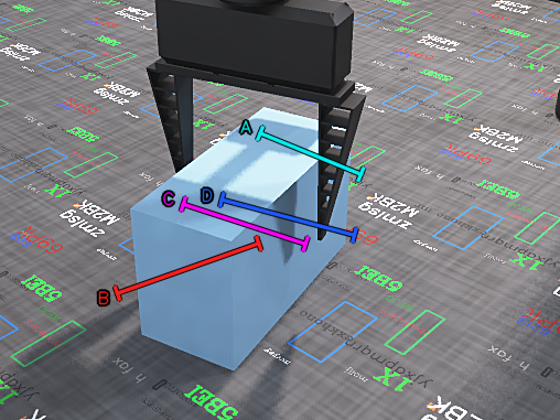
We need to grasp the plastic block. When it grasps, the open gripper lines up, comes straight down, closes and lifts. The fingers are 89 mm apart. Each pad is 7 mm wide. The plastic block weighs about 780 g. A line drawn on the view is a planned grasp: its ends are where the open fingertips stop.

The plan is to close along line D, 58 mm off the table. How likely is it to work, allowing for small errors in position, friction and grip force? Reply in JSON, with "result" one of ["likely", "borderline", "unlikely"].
{"result": "unlikely"}
